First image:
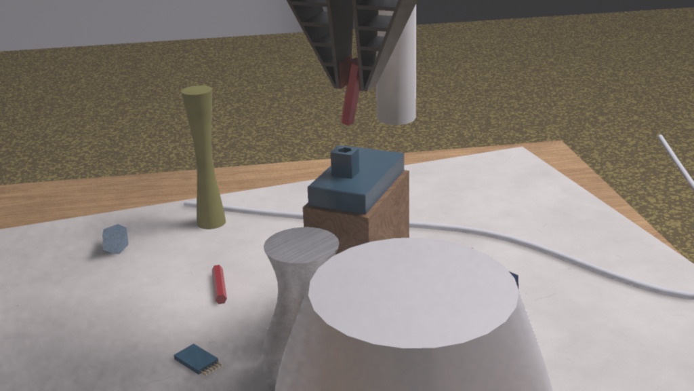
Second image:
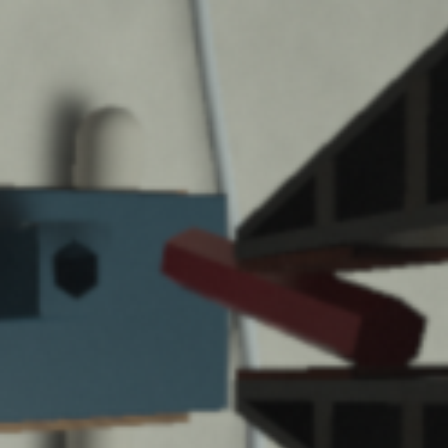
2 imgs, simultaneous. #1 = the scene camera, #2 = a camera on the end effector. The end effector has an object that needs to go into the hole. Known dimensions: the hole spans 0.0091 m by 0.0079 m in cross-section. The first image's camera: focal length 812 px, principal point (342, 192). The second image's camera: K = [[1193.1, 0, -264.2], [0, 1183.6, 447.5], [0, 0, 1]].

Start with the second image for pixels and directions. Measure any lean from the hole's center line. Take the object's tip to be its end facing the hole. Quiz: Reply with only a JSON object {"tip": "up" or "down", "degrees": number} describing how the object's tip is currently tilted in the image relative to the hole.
{"tip": "up", "degrees": 14}

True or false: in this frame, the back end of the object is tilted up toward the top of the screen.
False

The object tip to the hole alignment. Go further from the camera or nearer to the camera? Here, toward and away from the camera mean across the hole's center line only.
nearer

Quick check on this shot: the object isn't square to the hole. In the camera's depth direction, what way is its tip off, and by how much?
Away from the camera, 17°
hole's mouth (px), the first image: (344, 149)
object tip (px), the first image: (347, 121)
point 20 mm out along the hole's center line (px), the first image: (343, 119)
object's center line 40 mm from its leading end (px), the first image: (356, 68)
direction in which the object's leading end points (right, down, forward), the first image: [-0.13, 0.71, 0.70]
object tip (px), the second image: (187, 257)
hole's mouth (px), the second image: (76, 269)
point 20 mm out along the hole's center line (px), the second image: (170, 255)
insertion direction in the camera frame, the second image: [-0.36, -0.05, 0.93]
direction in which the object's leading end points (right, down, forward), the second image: [-0.11, -0.34, 0.94]
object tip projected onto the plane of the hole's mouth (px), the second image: (108, 268)
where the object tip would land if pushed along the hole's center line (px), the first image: (348, 146)

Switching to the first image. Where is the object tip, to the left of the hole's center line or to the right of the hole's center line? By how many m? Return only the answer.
right, 0.0023 m
